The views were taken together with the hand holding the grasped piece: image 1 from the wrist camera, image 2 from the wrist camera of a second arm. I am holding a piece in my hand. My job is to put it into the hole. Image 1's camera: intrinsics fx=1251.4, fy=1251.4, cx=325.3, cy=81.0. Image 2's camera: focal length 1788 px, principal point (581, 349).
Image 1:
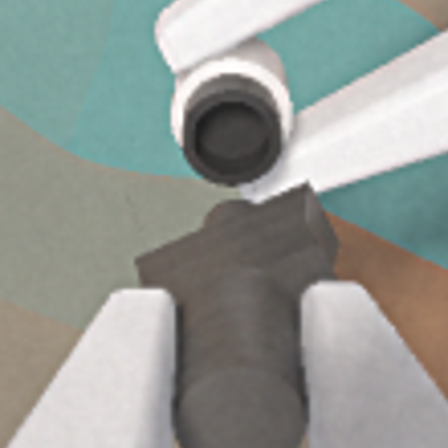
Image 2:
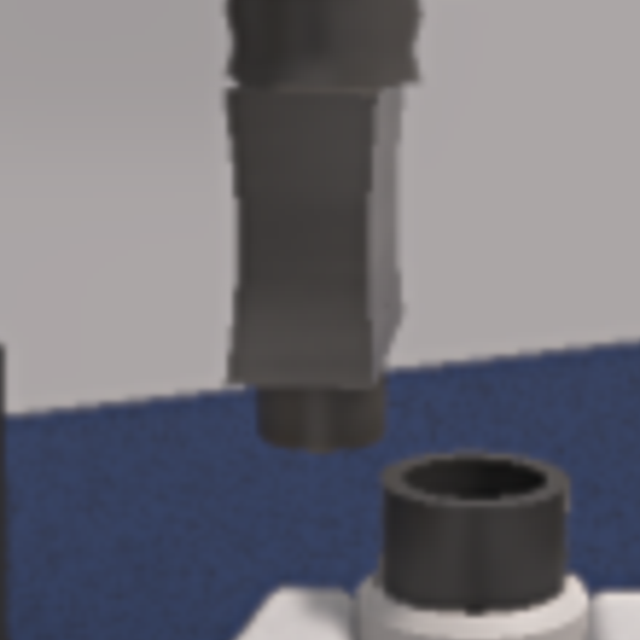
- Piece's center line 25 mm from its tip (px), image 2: (323, 72)
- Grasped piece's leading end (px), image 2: (322, 435)
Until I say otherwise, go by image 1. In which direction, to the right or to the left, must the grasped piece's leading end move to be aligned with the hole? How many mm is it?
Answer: Left, 0.4 mm
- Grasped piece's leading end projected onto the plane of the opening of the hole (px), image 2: (322, 454)
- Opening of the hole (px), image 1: (232, 138)
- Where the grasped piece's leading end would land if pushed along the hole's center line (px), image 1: (236, 226)
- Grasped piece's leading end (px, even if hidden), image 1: (237, 230)
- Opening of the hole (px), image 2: (475, 477)
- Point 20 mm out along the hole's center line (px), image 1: (232, 199)
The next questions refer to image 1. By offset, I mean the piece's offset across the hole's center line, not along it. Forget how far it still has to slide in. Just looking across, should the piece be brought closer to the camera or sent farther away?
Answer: closer
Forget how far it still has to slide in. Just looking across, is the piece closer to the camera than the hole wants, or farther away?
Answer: farther away
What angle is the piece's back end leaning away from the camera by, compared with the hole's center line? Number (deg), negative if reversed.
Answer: 0
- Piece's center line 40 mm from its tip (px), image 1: (240, 398)
